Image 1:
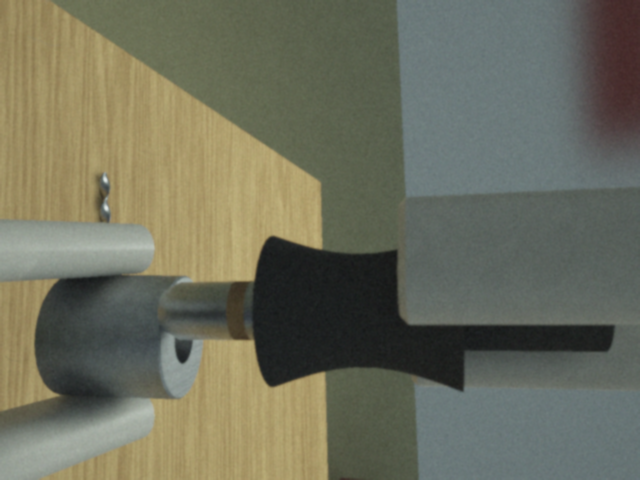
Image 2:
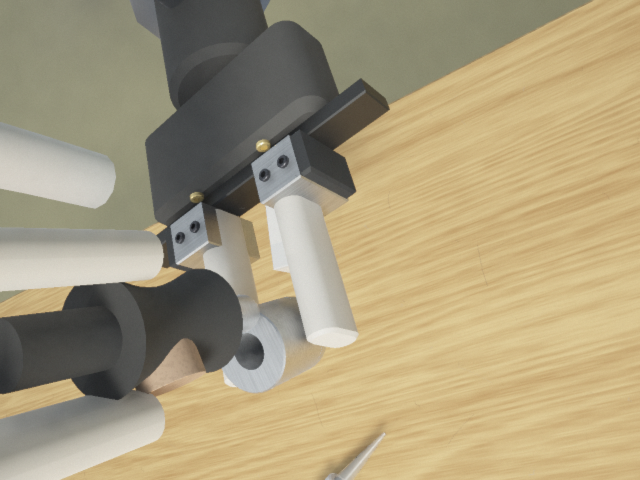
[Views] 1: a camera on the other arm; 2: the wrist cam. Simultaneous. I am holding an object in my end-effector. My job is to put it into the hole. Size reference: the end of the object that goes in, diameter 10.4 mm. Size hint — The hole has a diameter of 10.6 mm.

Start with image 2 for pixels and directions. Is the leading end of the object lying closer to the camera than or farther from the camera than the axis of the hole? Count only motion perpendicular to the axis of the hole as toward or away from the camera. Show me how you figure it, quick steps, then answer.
Image 2: tip at [248, 312], hole at [248, 351]
Image 1: tip at [167, 310], hole at [184, 336]
Let g be the gap along the axis, d the offset away from image 2's camera, and s the offset downward in image 2
s ≈ -10.5 mm
In image 2 it looks -3.8 mm out along the axis: 0.62 g + 0.78 d + 0.04 s = -3.8
In image 1 it looks -3.3 mm out along the axis: 0.94 g + 0.01 d + 0.35 s = -3.3
Solving: g = 0.4 mm, d = -4.7 mm
Final answer: closer

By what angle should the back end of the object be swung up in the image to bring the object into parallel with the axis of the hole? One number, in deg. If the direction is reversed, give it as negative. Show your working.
Tip at [248, 312]
50 mm back along its center line: [105, 337]
If it were straight, that would be at [106, 354]
The difference has a component of 16.3 px up in the image
At about 4.85 px/mm, that's 16.3 / 4.85 = 3.4 mm
Its back end leans asin(3.4 / 50) = 4° that way, so its tip points down in the image
Final answer: -4

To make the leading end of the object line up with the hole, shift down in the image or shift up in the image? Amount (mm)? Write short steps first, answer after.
Tip at [248, 312], hole at [248, 351]
Gap along the axis ≈ 0.4 mm
Pushed straight in, it lands at [249, 311]
Its miss has a component of 37.3 px up in the image
Scale that way ≈ 3.57 px/mm
Offset = 37.3 / 3.57 = 10.4 mm
Final answer: 10.4 mm down
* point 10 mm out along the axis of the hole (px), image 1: [233, 337]
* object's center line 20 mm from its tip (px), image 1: [273, 310]
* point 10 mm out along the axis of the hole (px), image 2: [226, 360]
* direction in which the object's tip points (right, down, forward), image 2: [0.51, 0.00, 0.86]
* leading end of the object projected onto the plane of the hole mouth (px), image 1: [165, 310]
